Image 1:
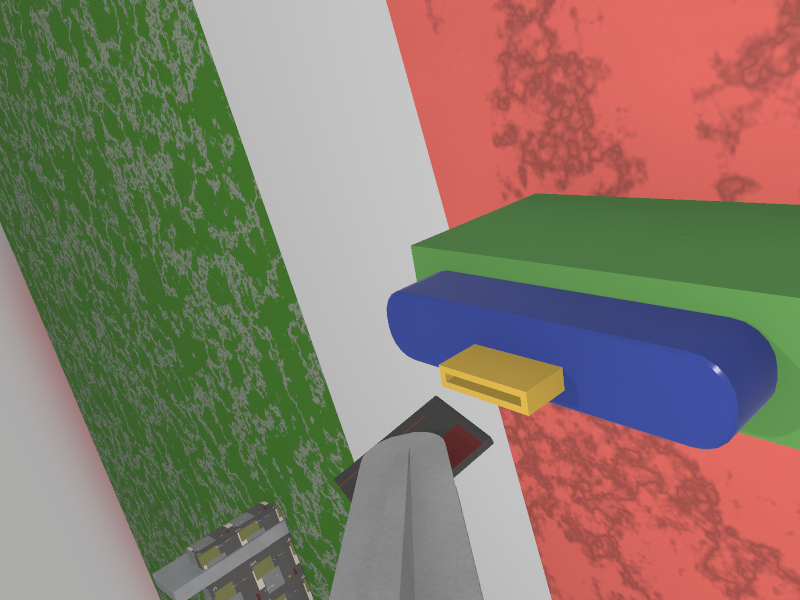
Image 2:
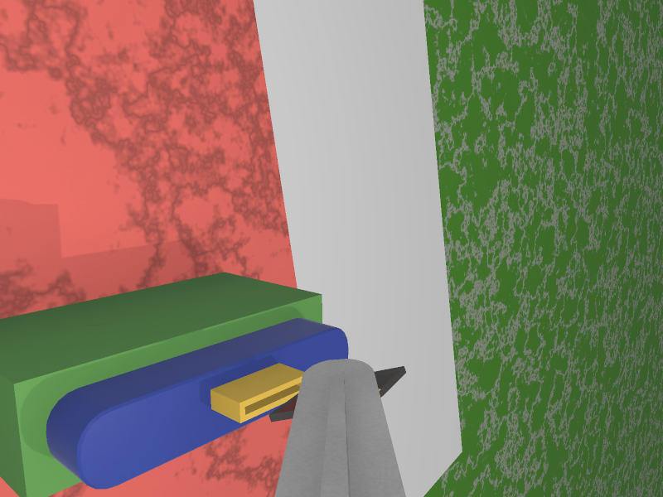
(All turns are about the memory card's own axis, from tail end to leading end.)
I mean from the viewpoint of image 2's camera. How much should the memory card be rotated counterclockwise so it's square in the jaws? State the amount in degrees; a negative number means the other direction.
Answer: 8
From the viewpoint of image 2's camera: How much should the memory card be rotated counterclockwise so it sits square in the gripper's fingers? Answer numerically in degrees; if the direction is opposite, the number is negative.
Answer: 8
